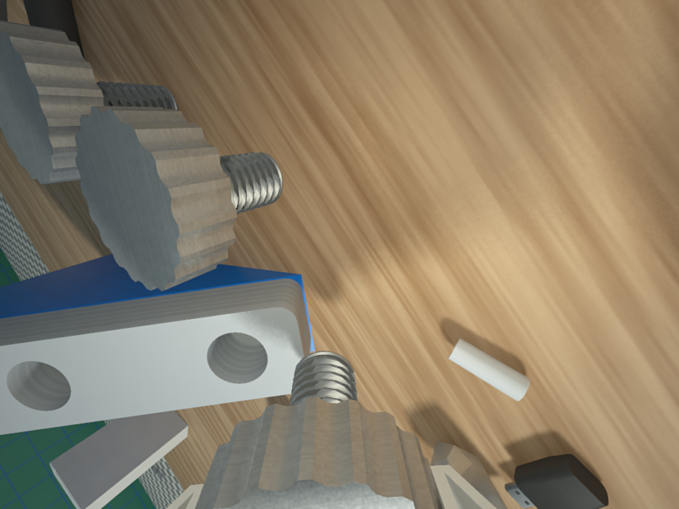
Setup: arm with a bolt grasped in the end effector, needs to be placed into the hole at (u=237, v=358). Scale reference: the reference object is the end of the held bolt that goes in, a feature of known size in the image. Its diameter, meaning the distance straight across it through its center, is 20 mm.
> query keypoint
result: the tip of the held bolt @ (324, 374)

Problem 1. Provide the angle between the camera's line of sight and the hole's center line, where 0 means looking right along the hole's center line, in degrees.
37°

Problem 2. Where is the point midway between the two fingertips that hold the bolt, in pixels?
(320, 485)

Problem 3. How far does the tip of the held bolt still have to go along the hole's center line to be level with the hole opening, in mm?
9.0 mm

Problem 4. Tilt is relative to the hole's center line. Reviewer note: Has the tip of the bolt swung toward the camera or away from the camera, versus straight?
The tip has swung 3° toward the camera.

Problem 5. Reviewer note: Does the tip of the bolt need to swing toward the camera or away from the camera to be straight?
The tip needs to swing 3° away from the camera.

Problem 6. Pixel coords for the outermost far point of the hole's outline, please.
(233, 383)

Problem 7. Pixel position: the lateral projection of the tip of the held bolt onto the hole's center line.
(230, 376)

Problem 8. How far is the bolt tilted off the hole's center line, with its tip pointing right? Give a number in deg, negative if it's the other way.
1

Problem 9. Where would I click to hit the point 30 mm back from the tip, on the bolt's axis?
(321, 462)

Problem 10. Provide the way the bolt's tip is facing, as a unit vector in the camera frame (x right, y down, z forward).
[-0.02, -0.34, 0.94]

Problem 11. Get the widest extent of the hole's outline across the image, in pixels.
61 px

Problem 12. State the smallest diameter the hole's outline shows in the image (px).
51 px

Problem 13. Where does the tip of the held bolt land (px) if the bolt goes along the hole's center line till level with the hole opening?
(324, 357)

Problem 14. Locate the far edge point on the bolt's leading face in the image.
(318, 396)
